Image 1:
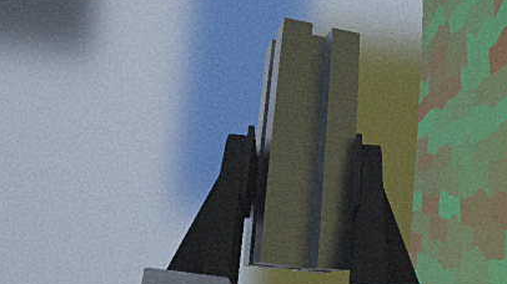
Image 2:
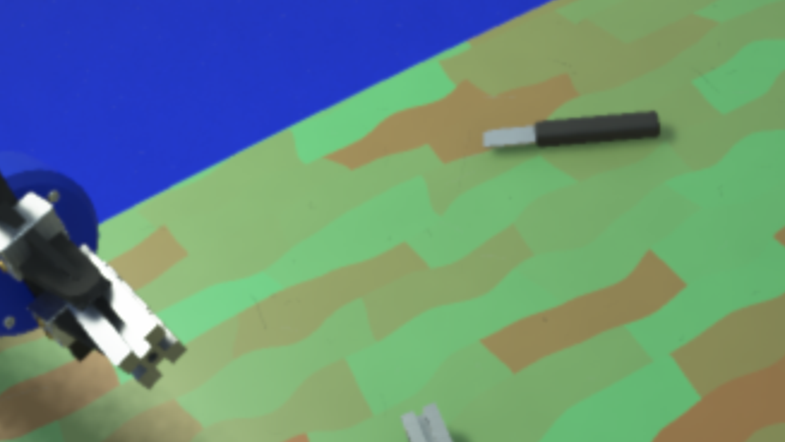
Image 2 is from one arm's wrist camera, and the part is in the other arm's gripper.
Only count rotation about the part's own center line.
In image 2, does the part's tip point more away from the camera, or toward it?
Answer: toward

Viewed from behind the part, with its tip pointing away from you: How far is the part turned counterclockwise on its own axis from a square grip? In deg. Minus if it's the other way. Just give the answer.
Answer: -15.1
